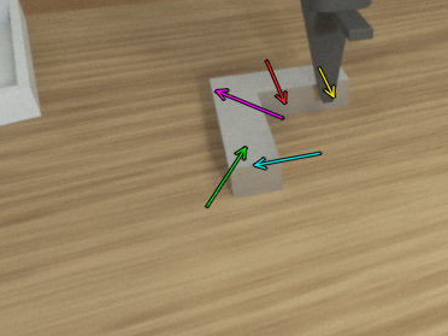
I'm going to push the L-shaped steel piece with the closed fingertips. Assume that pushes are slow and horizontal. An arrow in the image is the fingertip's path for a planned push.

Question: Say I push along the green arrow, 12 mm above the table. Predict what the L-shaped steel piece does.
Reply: It slides, and turns counterclockwise by about 10° (seen from above).
